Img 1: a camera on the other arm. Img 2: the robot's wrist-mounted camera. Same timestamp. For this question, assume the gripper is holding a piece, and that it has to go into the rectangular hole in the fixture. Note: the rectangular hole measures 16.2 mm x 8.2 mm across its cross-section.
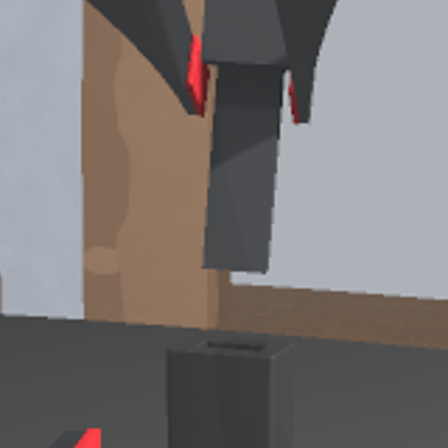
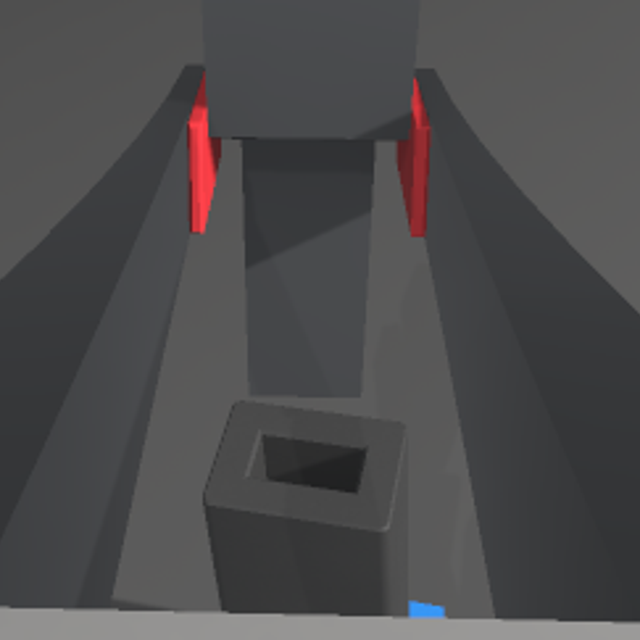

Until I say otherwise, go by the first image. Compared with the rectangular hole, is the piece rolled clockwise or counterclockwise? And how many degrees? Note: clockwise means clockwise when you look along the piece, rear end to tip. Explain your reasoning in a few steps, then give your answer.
Across its tip, its midline runs from [204, 266] to [267, 271]
Matched to the rectangular hole, that would run from [206, 265] to [265, 272]
So it's rolled about 11° counterclockwise
=> counterclockwise, 11°

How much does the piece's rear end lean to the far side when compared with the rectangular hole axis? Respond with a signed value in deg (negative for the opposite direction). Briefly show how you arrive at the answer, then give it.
If it were straight, the piece would be seen about 82° from end-on
It's seen about 81° from end-on
Its rear end leans 82 - 81 = 1° to the near side, so its tip points to the far side
=> -1

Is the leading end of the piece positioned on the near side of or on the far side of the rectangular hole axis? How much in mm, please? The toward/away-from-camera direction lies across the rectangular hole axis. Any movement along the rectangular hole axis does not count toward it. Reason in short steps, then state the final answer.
The first image: tip at [235, 268], rectangular hole at [232, 345]
The second image: tip at [305, 376], rectangular hole at [306, 460]
Let g be the gap along the axis, d the offset away from the first image's camera, and s the offset to the right in the first image
s ≈ 0.7 mm
In the first image it looks 19.0 mm out along the axis: 0.98 g + 0.2 d = 19.0
In the second image it looks 11.5 mm out along the axis: 0.62 g + 0.78 d + 0.04 s = 11.5
Solving: g = 19.6 mm, d = -0.8 mm
=> near side, 0.8 mm

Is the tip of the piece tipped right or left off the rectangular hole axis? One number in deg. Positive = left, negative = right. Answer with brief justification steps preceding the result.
Tip at [235, 268]
50 mm back along its center line: [251, 67]
If it were straight, that would be at [238, 67]
The difference has a component of 13.0 px right
At about 4.14 px/mm, that's 13.0 / 4.14 = 3.1 mm
Its rear end leans asin(3.1 / 50) = 4° that way, so its tip points left
=> 4

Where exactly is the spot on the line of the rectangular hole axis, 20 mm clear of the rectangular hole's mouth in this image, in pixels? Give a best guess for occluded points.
[232, 266]

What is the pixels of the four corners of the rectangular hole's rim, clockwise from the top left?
[196, 345], [207, 339], [267, 344], [257, 350]

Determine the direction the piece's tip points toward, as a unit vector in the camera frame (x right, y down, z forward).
[-0.09, 0.94, 0.34]

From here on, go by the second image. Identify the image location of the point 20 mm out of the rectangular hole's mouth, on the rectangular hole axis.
[299, 370]

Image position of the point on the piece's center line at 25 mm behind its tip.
[307, 245]

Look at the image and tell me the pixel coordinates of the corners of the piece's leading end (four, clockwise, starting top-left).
[251, 354], [359, 356], [361, 398], [248, 396]

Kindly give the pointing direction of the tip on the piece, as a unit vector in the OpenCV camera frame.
[0.00, 0.80, 0.60]

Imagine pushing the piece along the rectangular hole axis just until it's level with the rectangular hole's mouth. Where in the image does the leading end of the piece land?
[312, 464]

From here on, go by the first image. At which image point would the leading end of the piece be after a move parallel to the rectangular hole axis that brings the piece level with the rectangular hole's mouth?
[234, 345]

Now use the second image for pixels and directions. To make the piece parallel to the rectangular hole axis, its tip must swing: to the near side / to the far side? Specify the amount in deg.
near side, 1°
